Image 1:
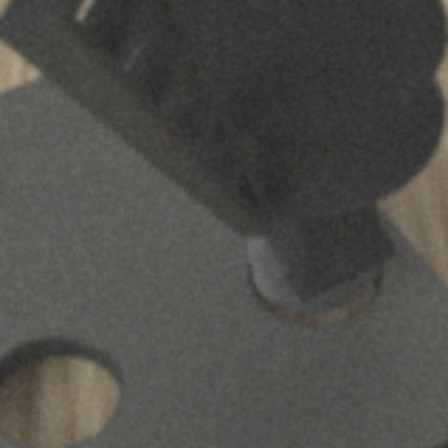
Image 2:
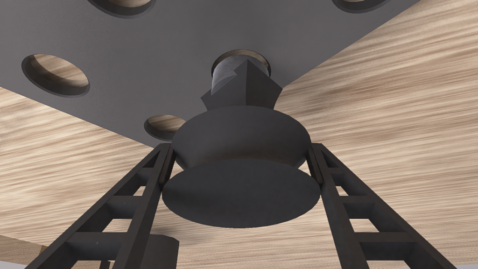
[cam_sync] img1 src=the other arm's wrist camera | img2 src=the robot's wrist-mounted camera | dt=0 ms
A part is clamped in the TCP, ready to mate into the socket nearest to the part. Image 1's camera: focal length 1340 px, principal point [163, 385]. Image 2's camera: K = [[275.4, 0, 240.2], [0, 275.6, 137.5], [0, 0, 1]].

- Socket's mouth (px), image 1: [314, 273]
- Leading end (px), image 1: [314, 267]
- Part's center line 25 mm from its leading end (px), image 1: [309, 182]
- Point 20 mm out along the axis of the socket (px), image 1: [317, 207]
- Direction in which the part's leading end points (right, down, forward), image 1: [0.13, 0.58, 0.80]
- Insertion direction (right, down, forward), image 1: [0.06, 0.58, 0.81]
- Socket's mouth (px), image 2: [241, 73]
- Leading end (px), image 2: [240, 76]
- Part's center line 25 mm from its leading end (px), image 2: [240, 117]
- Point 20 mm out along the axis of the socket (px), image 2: [241, 106]
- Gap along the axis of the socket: 2.1 mm
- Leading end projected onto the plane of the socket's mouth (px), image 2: [240, 73]
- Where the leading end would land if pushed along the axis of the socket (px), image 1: [314, 273]
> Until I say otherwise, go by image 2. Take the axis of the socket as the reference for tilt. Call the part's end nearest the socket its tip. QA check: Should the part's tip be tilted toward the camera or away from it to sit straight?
The tip should be tilted 4.0° toward the camera.
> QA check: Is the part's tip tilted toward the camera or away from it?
The tip is tilted 4.0° away from the camera.
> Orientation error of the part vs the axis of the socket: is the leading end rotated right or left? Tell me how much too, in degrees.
1.0° right
